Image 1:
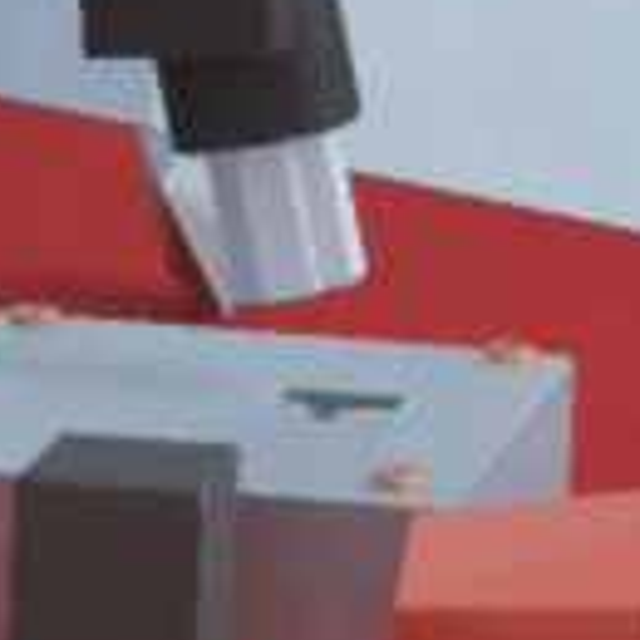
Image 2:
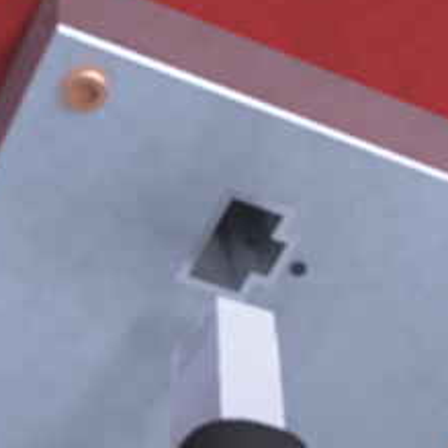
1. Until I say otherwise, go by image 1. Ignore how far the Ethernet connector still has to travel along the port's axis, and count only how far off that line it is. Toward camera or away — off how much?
2 mm away from the camera.
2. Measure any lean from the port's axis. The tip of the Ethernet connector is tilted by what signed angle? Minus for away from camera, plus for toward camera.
+2°
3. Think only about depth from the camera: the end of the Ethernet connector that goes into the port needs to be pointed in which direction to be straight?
Away from the camera
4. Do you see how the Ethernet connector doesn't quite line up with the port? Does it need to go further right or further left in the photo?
It needs to go further right.
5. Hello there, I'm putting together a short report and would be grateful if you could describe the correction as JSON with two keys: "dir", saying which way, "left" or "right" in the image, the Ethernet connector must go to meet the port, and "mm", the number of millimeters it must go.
{"dir": "right", "mm": 4}
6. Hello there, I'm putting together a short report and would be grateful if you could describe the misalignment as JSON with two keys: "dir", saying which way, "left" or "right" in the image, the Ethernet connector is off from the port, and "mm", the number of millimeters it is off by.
{"dir": "left", "mm": 4}
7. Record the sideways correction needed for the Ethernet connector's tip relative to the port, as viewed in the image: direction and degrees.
Left, 14°
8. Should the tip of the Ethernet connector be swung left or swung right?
It should be swung left.
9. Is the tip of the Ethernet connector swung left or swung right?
It's swung right.
